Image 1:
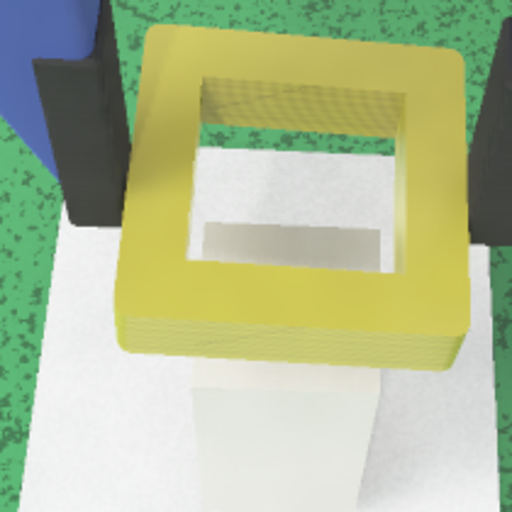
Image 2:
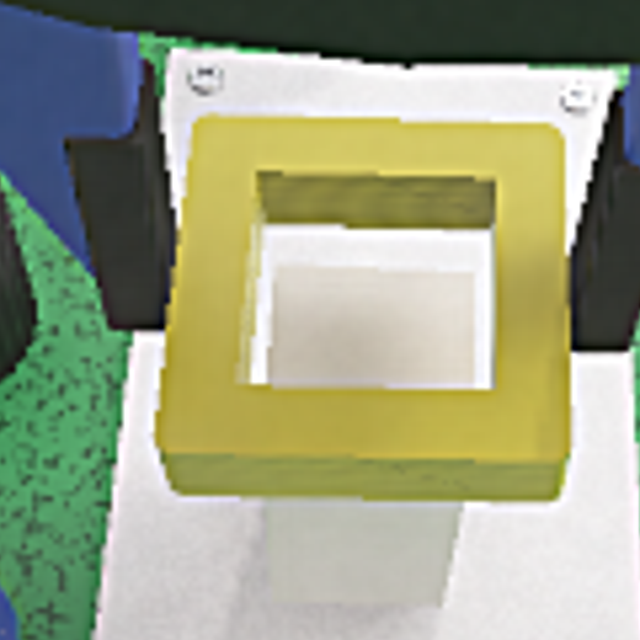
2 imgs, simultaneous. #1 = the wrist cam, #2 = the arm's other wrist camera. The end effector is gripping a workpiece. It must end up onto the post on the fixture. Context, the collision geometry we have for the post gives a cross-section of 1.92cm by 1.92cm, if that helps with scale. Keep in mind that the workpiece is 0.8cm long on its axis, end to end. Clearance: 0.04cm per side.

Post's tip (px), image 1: (289, 305)
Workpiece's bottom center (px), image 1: (294, 215)
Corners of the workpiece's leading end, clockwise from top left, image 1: (148, 71), (449, 96), (455, 373), (114, 353)
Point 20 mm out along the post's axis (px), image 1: (294, 211)
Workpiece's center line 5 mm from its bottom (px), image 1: (298, 190)
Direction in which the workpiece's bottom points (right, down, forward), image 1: [-0.13, 0.51, 0.85]
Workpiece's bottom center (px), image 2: (373, 327)
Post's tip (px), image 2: (371, 356)
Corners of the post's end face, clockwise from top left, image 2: (274, 263), (474, 272), (474, 454), (260, 446)
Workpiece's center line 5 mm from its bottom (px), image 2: (372, 298)
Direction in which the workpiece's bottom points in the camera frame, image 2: [-0.04, 0.52, 0.85]
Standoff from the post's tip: 12.5 mm
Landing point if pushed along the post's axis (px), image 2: (369, 393)
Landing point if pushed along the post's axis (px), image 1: (291, 272)
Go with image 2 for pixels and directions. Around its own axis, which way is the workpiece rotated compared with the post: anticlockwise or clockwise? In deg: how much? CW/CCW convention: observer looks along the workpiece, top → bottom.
0°
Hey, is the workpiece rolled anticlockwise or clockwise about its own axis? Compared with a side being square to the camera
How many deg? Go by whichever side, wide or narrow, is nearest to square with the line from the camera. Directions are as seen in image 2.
Clockwise, 4°
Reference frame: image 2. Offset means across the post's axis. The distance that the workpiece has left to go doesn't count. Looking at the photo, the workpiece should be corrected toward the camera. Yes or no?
No
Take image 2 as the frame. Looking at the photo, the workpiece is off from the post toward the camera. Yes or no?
Yes
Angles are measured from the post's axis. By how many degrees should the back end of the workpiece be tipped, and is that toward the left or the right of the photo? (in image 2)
3°, toward the right.
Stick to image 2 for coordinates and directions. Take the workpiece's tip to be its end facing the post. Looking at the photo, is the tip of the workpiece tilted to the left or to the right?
To the right.
